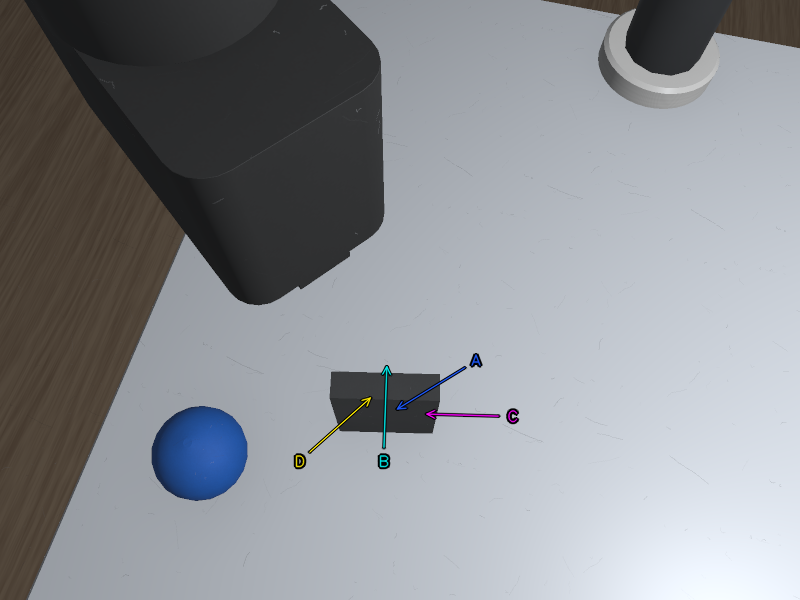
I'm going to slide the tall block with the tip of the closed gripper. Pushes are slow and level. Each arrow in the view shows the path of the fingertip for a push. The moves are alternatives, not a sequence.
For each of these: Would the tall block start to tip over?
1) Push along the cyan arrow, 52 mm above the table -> Yes.
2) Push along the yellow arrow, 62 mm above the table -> Yes.
